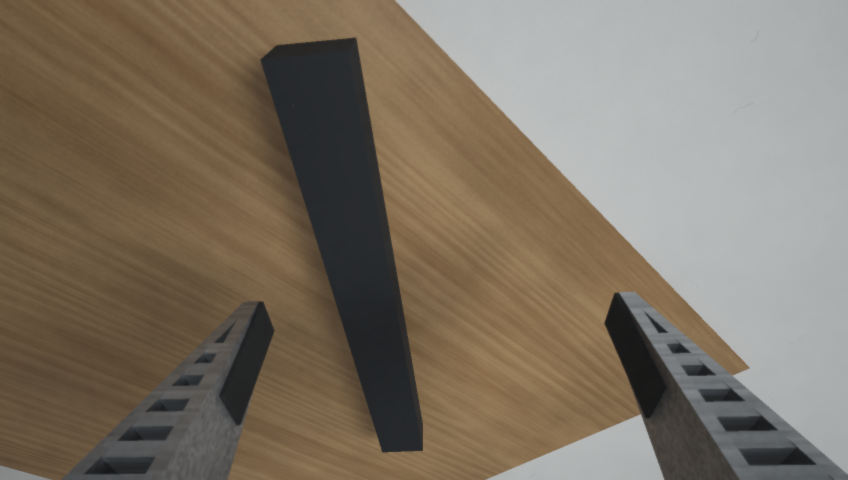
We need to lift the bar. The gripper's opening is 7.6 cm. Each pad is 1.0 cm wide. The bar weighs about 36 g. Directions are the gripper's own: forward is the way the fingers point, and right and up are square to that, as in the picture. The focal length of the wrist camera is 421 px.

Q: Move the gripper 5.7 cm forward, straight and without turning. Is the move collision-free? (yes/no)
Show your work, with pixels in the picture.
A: Path of the gripper's tip: (437, 312) to (433, 182)
Height above the table: 4.1 cm to -1.7 cm
After 4.1 cm, a finger hits the table at (565, 192).
Answer: no
